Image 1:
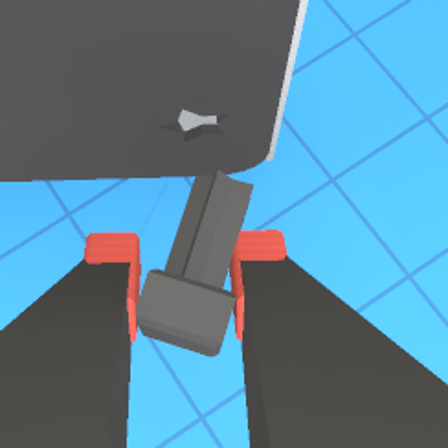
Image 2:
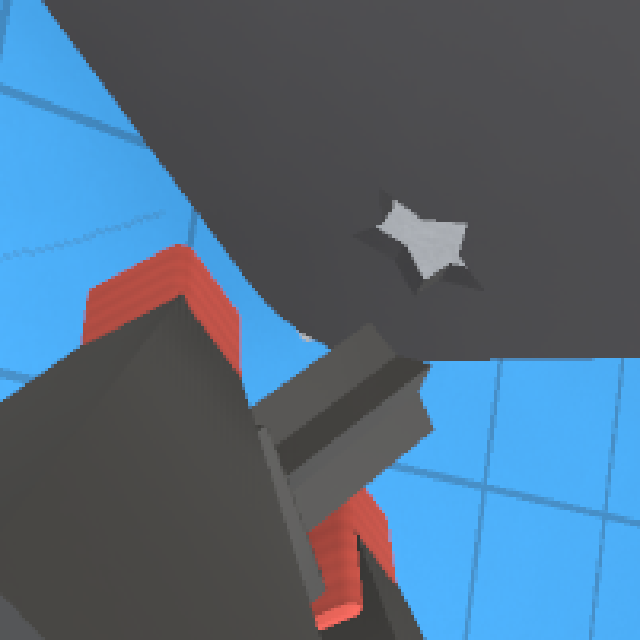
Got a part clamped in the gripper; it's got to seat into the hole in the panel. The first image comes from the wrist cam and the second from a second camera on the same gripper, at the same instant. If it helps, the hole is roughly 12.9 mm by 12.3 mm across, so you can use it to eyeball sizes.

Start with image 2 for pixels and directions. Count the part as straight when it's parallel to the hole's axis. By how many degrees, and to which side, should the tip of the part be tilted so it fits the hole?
14.9° to the left

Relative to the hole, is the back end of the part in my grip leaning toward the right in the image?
No

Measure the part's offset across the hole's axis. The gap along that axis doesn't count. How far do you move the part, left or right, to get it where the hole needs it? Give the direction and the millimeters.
4.2 mm left

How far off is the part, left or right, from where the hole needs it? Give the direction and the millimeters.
4.2 mm right

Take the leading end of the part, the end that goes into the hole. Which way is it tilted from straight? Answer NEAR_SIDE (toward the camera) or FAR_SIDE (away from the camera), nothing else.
FAR_SIDE

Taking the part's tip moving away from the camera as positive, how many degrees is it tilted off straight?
11.2°

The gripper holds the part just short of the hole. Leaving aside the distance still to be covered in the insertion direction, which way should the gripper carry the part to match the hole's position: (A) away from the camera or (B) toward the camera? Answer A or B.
B
